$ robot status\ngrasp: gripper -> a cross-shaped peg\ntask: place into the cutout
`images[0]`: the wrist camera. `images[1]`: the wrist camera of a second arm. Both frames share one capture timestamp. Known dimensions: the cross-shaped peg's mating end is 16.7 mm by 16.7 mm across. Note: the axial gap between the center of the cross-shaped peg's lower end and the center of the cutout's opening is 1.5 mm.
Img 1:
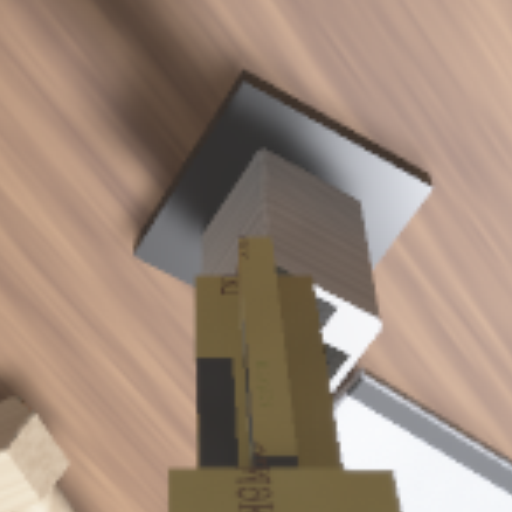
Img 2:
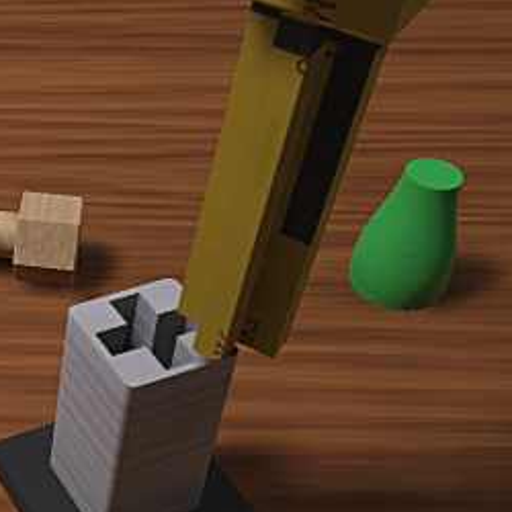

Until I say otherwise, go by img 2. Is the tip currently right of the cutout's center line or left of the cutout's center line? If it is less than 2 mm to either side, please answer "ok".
Right
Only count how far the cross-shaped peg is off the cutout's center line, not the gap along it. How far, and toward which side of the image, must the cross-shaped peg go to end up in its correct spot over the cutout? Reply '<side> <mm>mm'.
left 11.8mm
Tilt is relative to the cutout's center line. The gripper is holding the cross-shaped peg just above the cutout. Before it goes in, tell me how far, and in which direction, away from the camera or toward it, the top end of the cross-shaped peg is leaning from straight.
2 degrees, toward the camera
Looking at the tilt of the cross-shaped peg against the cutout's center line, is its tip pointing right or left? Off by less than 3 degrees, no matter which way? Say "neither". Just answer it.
neither
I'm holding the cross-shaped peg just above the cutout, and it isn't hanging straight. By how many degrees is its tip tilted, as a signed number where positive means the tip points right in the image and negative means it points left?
-2°
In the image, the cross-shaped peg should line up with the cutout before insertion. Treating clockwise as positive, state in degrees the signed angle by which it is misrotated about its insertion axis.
-29°
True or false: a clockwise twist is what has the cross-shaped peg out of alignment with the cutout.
False
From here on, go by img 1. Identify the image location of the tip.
[253, 286]
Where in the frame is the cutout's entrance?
[289, 343]
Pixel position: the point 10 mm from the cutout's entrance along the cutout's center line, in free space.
[291, 381]
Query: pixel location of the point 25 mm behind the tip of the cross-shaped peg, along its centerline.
[260, 377]
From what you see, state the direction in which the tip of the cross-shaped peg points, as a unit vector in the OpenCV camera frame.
[-0.02, -0.52, 0.85]
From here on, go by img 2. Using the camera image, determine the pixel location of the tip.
[229, 330]
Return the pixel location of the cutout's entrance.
[152, 330]
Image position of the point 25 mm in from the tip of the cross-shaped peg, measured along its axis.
[265, 208]
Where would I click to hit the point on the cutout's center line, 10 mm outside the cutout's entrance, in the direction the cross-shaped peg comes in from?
[160, 283]
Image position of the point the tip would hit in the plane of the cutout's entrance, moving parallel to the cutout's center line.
[227, 337]
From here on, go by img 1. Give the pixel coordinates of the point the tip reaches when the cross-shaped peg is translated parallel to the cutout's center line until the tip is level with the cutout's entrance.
[252, 281]
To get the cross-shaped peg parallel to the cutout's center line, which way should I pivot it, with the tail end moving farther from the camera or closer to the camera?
Farther
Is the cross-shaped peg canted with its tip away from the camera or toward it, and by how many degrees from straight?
Tip away from the camera, 2°
